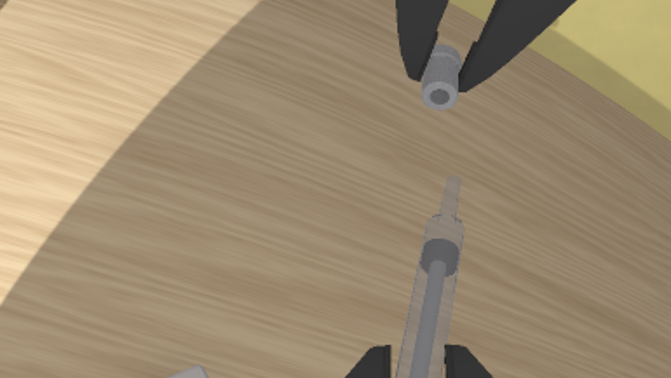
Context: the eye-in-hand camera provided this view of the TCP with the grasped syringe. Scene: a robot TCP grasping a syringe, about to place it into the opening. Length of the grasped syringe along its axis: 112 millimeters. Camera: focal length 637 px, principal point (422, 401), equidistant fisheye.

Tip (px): (454, 180)
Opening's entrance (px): (439, 96)
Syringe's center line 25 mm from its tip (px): (444, 234)
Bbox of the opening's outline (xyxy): [429, 89, 449, 104]
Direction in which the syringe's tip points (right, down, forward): [0.15, -0.88, 0.46]
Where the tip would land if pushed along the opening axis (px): (454, 66)
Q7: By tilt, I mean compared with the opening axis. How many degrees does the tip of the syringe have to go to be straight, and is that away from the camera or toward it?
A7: 2°, toward the camera
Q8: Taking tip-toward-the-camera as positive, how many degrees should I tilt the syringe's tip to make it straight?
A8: 2 degrees
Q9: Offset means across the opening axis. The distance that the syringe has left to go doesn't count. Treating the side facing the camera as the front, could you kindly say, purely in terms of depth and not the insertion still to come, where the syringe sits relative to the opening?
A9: In front of it
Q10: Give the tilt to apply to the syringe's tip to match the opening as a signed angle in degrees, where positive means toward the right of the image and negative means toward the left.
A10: -6°
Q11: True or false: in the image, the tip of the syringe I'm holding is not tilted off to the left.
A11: True
